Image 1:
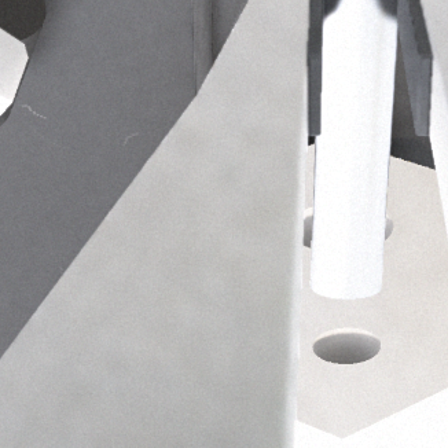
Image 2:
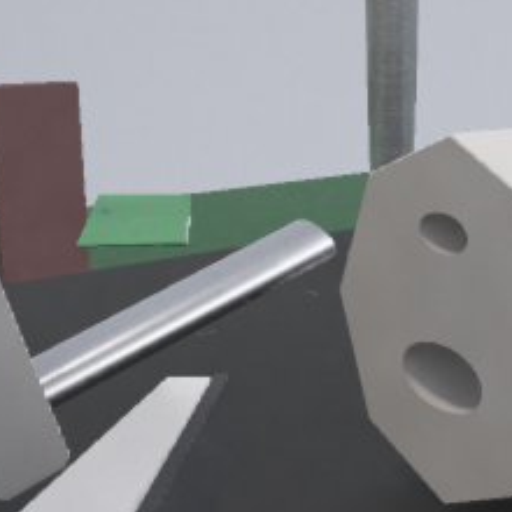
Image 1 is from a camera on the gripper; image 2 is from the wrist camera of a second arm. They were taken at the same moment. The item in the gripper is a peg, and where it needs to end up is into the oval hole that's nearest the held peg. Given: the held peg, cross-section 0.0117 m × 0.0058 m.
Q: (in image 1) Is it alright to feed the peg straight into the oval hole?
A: No. Tilt the peg's tail end 20° toward the viewer, pivoting on its tip. Move the peg 2 mm away from the viewer. Then slide it straight in.
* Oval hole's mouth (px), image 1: (346, 345)
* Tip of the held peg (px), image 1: (345, 286)
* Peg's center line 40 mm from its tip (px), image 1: (356, 67)
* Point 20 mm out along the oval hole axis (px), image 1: (347, 288)
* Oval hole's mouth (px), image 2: (442, 233)
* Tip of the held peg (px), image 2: (314, 238)
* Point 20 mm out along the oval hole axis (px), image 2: (339, 248)
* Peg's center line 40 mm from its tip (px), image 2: (73, 366)
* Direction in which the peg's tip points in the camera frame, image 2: [0.76, -0.47, 0.45]
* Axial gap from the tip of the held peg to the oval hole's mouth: 25 mm
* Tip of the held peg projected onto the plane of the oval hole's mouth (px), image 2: (444, 220)
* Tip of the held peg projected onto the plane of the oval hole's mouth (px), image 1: (344, 357)
